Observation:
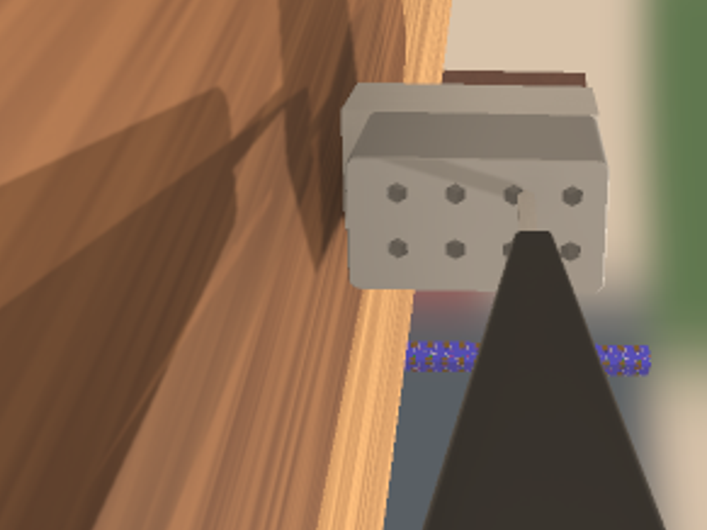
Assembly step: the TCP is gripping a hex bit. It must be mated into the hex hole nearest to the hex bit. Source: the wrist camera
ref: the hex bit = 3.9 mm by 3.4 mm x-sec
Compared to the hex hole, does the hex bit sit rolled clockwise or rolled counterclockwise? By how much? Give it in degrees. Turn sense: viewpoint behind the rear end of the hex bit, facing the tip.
Can't tell exactly from this view: somewhere between 4° clockwise and 28° counterclockwise. A closer look or another angle would help.
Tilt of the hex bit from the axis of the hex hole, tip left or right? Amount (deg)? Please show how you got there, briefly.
Tip at (525, 198)
10 mm back along its center line: (527, 228)
If it were straight, that would be at (526, 227)
The difference has a component of 1.6 px right
At about 5.45 px/mm, that's 1.6 / 5.45 = 0.3 mm
Its rear end leans asin(0.3 / 10) = 2° that way, so its tip points left
Final answer: left, 2°
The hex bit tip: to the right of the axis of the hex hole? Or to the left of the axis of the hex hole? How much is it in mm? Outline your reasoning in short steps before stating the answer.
Tip at (525, 198), hex hole at (513, 195)
Gap along the axis ≈ 1.2 mm
Pushed straight in, it lands at (525, 194)
Its miss has a component of 12.0 px right
Scale that way ≈ 5.02 px/mm
Offset = 12.0 / 5.02 = 2.4 mm
Final answer: right, 2.4 mm
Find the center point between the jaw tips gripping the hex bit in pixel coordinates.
(533, 274)
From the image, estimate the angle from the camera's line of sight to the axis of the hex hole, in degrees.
31°
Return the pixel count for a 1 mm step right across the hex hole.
5.0
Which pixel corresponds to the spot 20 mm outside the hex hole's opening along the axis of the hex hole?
(512, 258)
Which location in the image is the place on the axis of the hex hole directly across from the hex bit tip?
(513, 198)
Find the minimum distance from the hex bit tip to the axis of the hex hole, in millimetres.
2.4 mm
